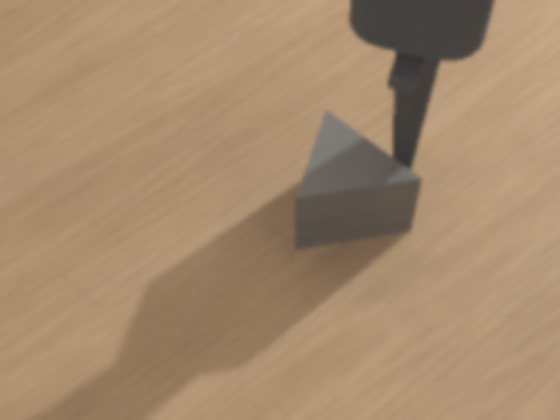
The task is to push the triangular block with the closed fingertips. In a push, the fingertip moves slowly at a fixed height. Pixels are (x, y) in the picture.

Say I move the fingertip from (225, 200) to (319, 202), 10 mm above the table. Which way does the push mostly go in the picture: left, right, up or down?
right

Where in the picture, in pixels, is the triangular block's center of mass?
(345, 189)

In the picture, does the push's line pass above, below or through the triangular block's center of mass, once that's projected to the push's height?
Through it

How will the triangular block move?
It slides along with almost no turn.
